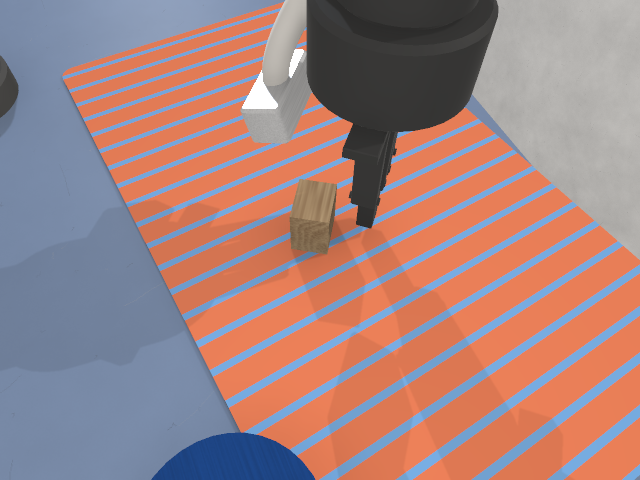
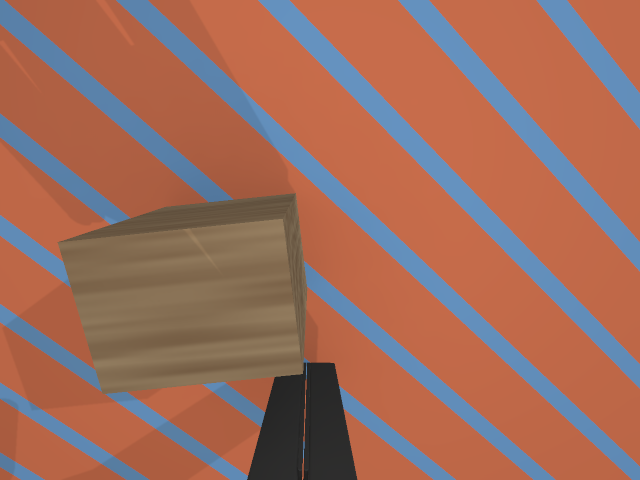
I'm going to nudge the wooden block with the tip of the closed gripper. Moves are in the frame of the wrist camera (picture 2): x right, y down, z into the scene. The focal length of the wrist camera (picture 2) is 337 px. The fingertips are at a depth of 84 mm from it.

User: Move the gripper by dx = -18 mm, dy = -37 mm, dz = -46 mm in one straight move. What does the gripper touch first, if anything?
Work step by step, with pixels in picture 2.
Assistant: Path of the gripper's tip: (306, 381) to (132, 223)
Height above the table: 7 mm to 43 mm
After 21 mm, a finger hits the wooden block at (215, 380).
Answer: The wooden block
